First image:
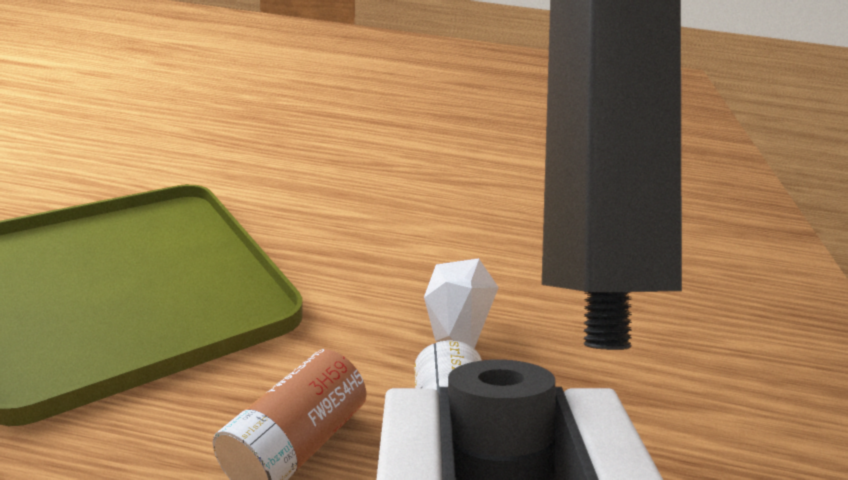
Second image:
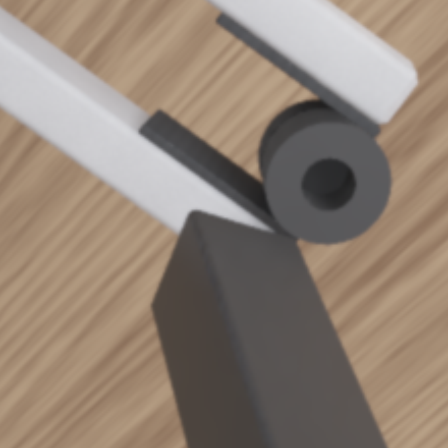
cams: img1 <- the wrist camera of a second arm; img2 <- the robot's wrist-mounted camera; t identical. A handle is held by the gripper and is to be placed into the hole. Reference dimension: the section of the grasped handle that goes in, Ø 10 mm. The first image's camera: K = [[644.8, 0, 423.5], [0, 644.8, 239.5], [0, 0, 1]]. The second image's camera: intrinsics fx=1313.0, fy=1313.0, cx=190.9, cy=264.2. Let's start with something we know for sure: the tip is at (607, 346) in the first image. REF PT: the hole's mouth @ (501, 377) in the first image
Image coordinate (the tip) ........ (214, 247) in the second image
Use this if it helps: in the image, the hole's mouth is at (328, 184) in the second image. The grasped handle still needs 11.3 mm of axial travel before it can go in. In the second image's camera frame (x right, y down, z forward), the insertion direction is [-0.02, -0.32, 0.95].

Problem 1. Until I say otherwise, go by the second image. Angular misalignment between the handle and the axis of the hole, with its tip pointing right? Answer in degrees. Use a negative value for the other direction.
-4
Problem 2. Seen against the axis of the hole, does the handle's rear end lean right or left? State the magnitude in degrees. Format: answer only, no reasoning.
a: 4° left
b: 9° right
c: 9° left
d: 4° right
d
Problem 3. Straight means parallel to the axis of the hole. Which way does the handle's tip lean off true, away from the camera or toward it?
Toward
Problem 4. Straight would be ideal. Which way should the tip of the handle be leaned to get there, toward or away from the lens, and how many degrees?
Away from the lens, 8°
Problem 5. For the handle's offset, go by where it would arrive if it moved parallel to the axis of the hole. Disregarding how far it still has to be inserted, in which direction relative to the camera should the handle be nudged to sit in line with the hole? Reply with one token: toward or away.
toward
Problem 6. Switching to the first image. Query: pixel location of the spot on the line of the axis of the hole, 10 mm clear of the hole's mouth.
(501, 335)
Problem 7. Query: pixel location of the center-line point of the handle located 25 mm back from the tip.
(608, 226)
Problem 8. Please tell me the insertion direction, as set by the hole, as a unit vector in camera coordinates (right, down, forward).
[0.02, 0.99, 0.15]
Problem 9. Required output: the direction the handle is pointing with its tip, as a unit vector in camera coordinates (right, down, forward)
[-0.02, 1.00, -0.01]
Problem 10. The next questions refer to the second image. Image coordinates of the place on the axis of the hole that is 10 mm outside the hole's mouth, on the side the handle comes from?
(335, 198)
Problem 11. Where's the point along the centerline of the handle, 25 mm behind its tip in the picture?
(235, 308)
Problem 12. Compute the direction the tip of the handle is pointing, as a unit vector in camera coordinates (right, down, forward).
[-0.13, -0.43, 0.90]
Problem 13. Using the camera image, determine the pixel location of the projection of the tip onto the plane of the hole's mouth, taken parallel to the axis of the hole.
(212, 230)
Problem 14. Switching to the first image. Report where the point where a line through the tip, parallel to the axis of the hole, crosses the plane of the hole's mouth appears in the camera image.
(605, 398)
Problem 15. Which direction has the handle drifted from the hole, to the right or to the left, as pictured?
It has drifted to the right.
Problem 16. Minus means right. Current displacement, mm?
-23 mm
